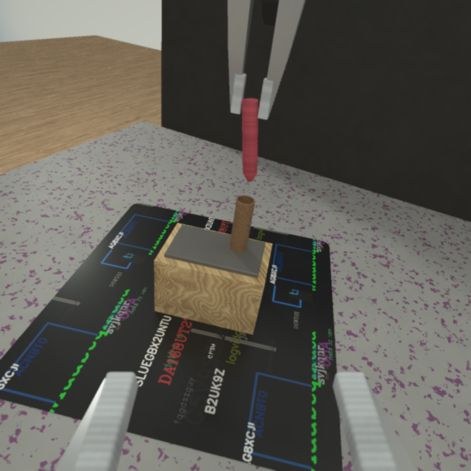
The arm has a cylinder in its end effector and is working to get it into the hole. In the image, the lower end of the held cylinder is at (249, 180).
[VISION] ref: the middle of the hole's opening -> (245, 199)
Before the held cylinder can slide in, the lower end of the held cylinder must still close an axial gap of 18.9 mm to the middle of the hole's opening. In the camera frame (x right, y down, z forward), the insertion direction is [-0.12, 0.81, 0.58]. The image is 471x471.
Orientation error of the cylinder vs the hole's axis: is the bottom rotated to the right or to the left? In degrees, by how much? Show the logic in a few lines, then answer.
Bottom at (249, 180)
50 mm back along its center line: (250, 128)
If it were straight, that would be at (258, 128)
The difference has a component of 8.4 px to the left
At about 1.16 px/mm, that's 8.4 / 1.16 = 7.2 mm
Its top leans asin(7.2 / 50) = 8° that way, so its bottom points to the right
Final answer: right, 8°
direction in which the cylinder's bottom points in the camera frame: [0.02, 0.81, 0.58]
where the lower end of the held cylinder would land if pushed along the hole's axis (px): (247, 197)
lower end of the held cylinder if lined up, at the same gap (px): (248, 182)
